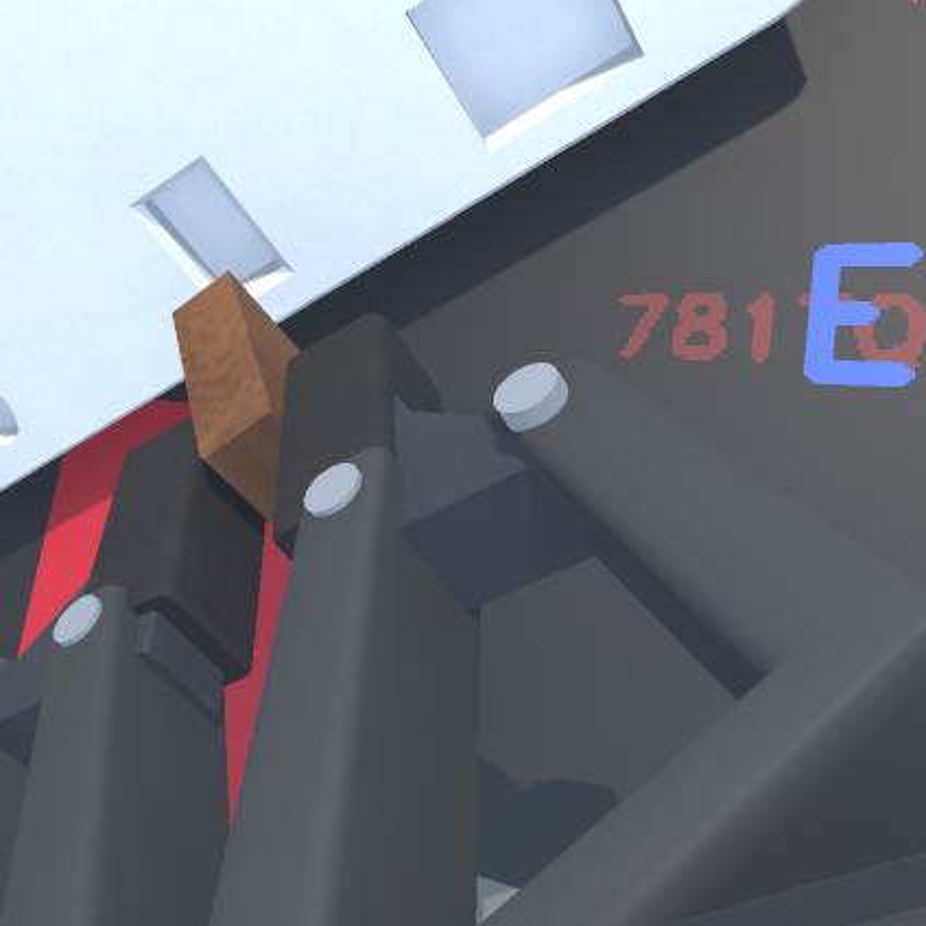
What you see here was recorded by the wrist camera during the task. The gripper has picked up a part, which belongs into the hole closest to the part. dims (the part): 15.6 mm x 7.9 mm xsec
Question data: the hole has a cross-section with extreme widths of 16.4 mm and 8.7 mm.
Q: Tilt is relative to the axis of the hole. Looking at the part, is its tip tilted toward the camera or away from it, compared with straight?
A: away
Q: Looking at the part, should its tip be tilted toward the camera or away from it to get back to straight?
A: toward
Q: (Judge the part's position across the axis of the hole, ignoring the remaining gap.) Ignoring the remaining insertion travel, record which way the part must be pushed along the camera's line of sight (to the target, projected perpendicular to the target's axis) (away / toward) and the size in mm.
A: Toward, 4.7 mm
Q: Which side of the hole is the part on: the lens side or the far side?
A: the far side
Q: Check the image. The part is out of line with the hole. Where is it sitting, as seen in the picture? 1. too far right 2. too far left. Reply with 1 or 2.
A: 1
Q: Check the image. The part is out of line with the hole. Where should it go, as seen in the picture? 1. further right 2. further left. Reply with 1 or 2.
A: 2
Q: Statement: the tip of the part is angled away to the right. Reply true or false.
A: false
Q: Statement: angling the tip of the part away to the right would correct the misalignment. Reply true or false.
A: true
